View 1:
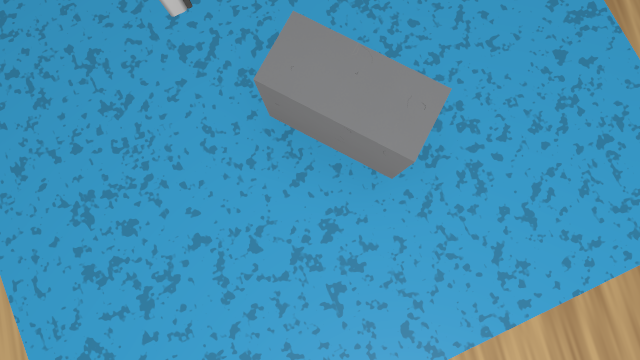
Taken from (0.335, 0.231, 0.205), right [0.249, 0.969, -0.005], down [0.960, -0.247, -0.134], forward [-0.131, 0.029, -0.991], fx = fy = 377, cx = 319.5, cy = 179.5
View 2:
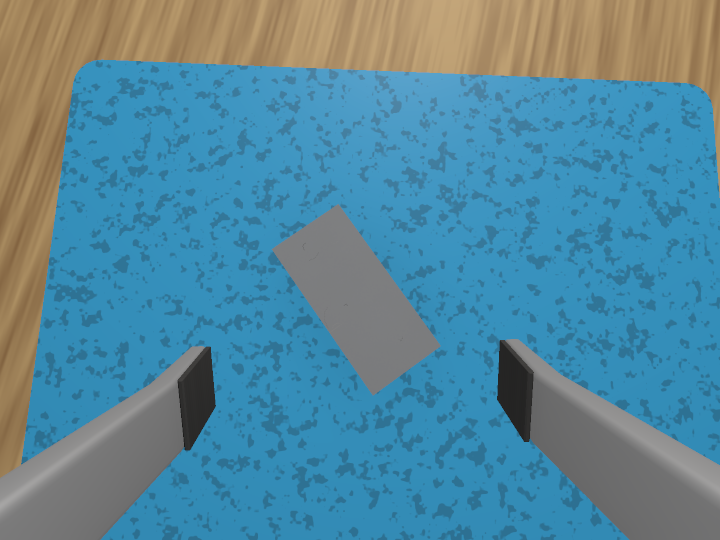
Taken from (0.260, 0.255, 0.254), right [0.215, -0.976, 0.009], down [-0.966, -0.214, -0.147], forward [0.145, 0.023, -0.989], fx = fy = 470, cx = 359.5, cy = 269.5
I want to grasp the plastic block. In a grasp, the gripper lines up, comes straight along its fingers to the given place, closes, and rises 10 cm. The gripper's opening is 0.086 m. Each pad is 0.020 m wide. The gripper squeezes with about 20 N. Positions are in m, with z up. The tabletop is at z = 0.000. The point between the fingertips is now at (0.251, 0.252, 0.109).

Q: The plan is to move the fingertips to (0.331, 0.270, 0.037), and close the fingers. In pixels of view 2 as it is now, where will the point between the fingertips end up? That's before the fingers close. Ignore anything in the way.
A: (356, 187)

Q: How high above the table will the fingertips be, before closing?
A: 0.037 m

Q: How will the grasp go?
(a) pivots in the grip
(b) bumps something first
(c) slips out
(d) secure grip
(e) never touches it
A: c

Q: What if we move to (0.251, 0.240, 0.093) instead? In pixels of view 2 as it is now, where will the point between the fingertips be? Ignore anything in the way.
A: (392, 378)

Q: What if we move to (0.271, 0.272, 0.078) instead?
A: (317, 302)

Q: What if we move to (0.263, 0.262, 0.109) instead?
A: (333, 326)

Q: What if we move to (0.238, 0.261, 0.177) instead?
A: (283, 471)
